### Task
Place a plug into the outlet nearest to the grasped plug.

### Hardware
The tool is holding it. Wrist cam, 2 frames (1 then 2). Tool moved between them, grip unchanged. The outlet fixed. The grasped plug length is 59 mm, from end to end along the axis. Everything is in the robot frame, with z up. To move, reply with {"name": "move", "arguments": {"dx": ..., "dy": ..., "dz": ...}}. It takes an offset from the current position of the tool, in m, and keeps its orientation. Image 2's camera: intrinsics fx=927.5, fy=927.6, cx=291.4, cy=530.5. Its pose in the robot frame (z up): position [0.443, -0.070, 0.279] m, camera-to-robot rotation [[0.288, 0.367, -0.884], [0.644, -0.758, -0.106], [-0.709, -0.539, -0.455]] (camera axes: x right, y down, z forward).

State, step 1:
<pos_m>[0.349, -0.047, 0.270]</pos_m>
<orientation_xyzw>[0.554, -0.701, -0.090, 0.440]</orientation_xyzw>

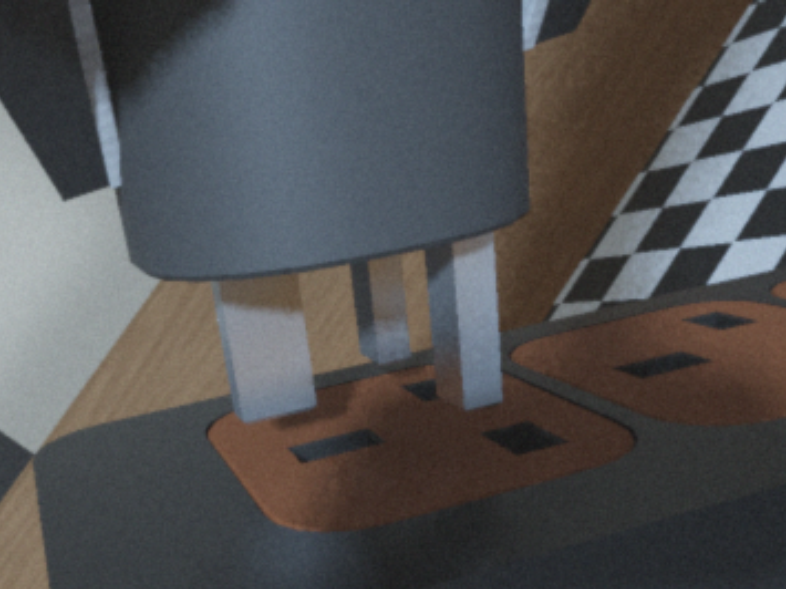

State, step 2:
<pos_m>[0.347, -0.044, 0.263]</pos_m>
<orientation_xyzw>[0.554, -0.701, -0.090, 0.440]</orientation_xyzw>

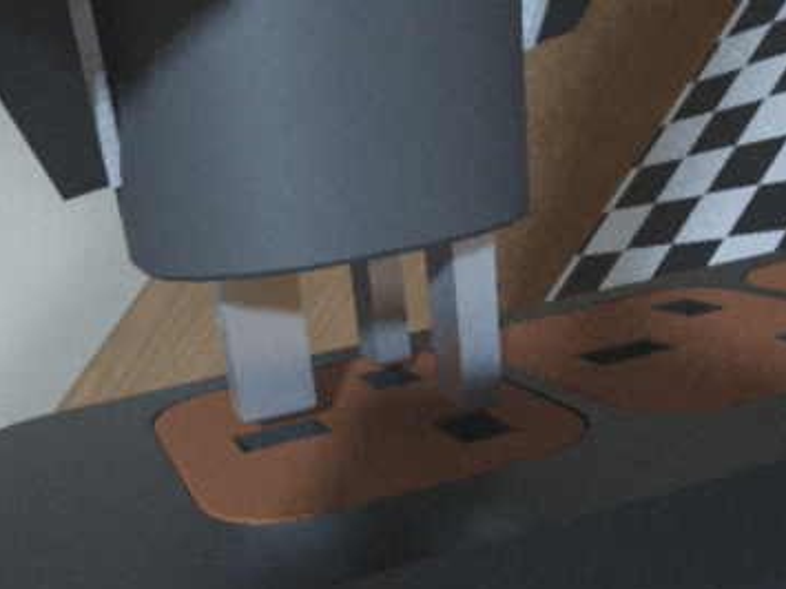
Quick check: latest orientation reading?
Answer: [0.554, -0.701, -0.090, 0.440]
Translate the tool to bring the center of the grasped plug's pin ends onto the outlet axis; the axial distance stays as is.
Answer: {"name": "move", "arguments": {"dx": 0.000, "dy": 0.000, "dz": 0.000}}
